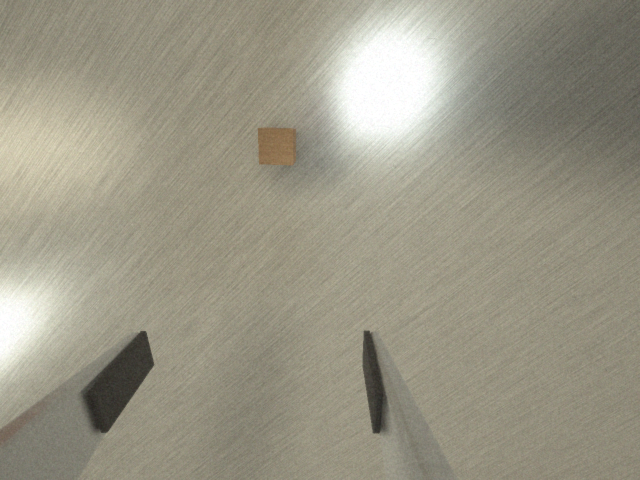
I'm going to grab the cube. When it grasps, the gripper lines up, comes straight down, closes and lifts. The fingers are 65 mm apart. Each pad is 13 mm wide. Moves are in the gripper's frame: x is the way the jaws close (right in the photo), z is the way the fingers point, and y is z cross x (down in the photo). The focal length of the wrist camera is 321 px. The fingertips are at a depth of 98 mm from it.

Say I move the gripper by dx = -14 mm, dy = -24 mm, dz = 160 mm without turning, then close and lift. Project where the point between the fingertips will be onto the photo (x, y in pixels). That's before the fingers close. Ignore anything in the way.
(278, 179)

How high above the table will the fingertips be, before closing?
14 mm

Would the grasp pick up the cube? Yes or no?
No

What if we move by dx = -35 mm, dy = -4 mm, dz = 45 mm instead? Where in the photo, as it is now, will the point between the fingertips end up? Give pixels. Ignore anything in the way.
(195, 270)

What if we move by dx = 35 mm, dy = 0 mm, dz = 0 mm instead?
(371, 347)
